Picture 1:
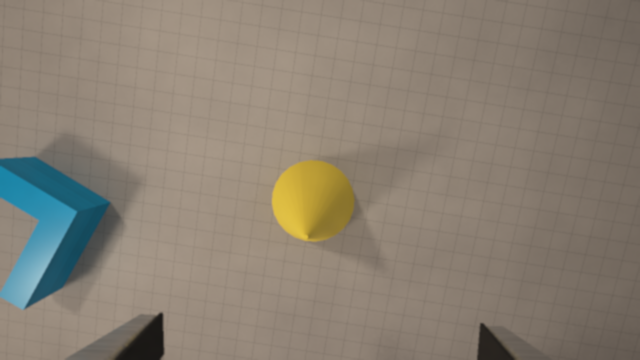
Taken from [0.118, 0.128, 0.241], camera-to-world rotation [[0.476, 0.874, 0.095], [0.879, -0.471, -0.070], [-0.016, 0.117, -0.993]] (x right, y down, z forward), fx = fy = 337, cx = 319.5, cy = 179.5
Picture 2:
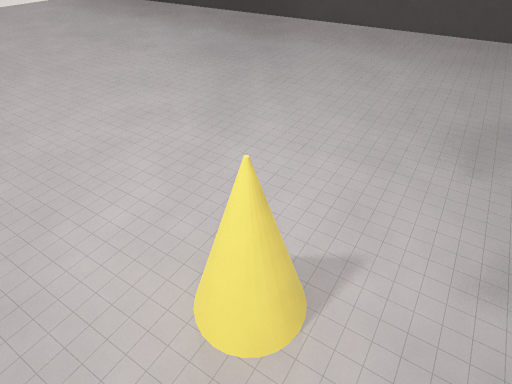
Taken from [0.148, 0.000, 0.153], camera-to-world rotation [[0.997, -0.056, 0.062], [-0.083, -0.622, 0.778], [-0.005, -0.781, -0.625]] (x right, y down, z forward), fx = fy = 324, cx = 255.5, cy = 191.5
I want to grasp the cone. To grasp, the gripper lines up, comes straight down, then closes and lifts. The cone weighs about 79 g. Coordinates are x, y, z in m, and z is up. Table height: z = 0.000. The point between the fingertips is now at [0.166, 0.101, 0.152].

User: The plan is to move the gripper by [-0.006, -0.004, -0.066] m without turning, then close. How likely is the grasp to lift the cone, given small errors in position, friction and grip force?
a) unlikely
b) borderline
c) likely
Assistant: b

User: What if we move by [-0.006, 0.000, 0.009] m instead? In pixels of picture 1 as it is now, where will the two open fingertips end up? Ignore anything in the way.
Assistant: [133, 334] and [484, 346]

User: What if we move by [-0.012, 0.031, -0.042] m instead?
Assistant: [266, 213] and [490, 220]
